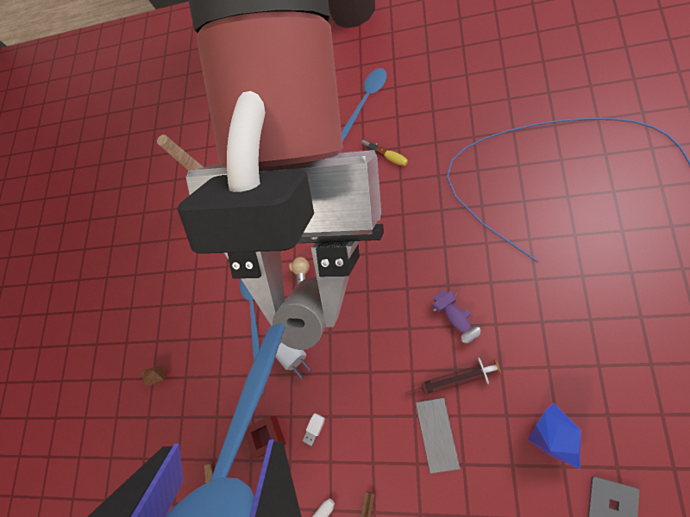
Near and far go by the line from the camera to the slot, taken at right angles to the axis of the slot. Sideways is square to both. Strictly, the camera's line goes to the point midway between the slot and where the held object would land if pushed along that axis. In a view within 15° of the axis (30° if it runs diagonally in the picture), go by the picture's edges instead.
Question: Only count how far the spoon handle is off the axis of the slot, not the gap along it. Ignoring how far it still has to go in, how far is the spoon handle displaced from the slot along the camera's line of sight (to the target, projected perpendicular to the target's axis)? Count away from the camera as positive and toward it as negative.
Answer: -10.7 mm

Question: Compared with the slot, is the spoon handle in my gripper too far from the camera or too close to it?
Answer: It's too close to the camera.

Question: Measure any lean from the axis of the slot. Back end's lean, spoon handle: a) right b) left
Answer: a

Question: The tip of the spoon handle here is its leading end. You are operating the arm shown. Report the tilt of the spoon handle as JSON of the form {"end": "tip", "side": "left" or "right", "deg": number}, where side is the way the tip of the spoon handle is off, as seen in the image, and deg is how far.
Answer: {"end": "tip", "side": "left", "deg": 6}

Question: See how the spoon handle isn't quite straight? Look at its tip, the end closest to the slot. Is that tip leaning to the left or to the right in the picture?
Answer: Left

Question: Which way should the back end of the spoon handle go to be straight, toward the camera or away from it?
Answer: Away from the camera, by 14°.

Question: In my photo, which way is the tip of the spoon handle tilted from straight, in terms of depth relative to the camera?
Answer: Away from the camera

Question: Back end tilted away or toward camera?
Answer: toward

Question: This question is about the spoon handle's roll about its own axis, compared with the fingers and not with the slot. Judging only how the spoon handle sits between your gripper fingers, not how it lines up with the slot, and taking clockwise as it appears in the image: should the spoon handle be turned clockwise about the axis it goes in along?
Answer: Yes

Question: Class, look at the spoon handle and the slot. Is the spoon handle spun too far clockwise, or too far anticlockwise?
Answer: anticlockwise

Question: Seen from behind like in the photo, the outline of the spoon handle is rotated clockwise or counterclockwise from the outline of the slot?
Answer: counterclockwise

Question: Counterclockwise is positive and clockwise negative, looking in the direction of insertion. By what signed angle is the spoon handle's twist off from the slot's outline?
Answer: +17°

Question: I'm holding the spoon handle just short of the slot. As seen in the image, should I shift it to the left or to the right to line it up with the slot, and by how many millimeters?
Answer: To the right, 7.1 mm

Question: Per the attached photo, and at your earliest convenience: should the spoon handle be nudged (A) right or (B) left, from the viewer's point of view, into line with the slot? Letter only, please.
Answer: A
